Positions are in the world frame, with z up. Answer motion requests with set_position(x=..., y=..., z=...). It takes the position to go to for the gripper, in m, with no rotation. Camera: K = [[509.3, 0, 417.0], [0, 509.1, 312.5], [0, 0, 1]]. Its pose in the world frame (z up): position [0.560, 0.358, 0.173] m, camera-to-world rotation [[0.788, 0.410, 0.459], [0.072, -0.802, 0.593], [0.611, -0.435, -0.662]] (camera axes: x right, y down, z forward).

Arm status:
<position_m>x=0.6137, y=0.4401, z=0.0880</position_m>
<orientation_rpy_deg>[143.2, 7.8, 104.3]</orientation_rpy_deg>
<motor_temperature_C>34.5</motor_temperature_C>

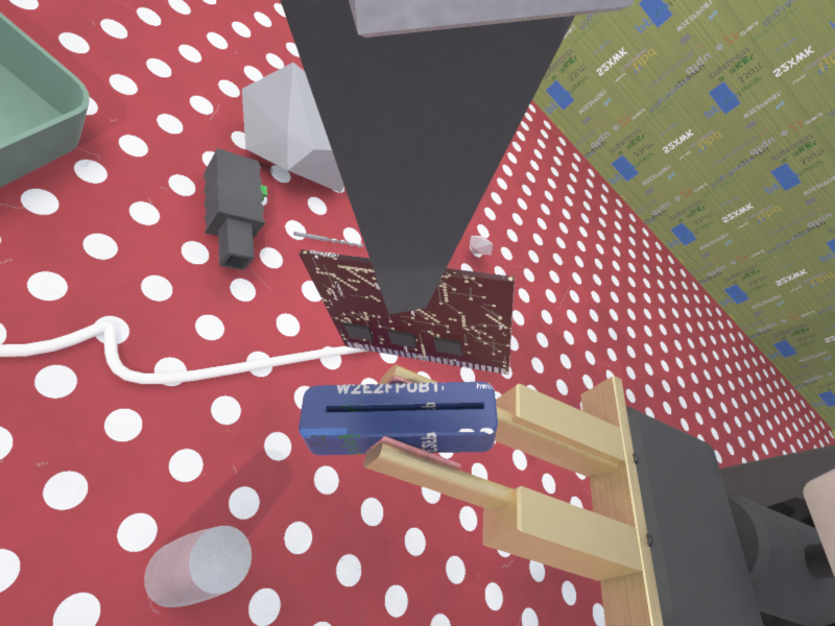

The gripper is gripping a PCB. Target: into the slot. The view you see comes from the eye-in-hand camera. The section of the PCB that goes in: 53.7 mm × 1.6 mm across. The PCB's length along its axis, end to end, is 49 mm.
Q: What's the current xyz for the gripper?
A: x=0.6137, y=0.4401, z=0.0880
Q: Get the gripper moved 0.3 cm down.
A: set_position(x=0.6137, y=0.4401, z=0.0850)
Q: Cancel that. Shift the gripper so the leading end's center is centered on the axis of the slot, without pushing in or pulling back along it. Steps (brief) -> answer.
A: Now at x=0.6137, y=0.4401, z=0.0880
Move by x=-0.0055, y=-0.0071, z=-0.0047
x: 0.6137 - 0.0055 = 0.6082
y: 0.4401 - 0.0071 = 0.4330
z: 0.0880 - 0.0047 = 0.0833
Final answer: set_position(x=0.6082, y=0.4330, z=0.0833)
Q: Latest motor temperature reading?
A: 34.5 C
